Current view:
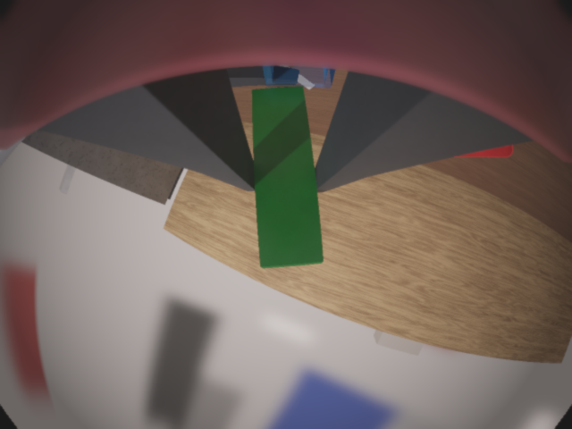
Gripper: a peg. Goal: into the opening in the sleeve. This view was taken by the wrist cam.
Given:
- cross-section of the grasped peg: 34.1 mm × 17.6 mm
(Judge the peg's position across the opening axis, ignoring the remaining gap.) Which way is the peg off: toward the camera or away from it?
Away from the camera, 17.2 mm.
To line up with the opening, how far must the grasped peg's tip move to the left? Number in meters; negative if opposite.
-0.0141
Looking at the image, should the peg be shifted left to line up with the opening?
No
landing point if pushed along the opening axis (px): (277, 88)
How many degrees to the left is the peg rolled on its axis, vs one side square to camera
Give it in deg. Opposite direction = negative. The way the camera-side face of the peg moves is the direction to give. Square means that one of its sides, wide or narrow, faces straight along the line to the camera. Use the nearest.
-2
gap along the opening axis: 0.0050 m
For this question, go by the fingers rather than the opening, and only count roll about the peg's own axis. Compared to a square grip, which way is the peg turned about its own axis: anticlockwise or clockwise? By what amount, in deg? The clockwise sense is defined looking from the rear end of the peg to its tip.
0°
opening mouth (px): (299, 73)
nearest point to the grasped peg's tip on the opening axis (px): (299, 78)
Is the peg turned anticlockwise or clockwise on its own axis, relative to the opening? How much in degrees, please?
clockwise, 2°
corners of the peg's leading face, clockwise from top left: (253, 89), (301, 86), (299, 99), (256, 102)
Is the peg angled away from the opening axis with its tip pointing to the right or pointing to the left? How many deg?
left, 6°
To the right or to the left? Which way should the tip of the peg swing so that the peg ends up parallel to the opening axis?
right
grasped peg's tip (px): (277, 94)
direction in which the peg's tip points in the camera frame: [-0.08, -0.99, 0.11]
